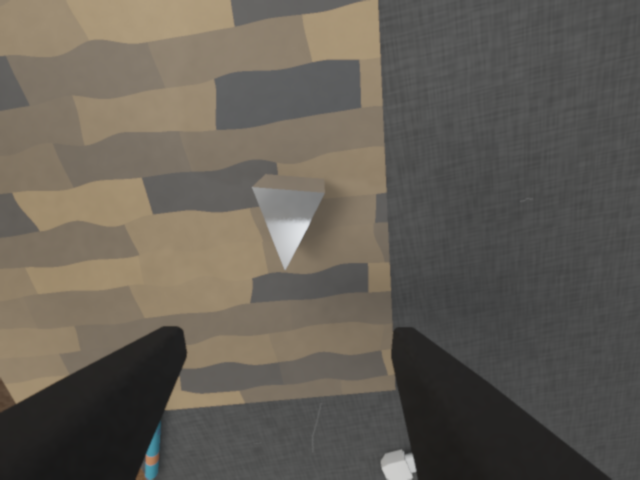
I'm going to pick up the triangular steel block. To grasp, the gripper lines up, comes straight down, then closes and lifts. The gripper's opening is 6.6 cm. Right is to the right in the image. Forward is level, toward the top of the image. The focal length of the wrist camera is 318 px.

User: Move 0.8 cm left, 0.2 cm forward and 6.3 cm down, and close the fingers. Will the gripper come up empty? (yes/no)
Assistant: yes

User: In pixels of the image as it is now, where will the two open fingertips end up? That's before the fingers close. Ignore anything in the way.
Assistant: (218, 256) and (350, 257)

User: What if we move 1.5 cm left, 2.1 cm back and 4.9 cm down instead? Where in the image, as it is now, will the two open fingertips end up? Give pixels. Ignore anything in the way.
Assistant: (200, 311) and (335, 312)

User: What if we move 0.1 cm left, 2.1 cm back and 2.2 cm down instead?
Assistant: (212, 349) and (373, 349)
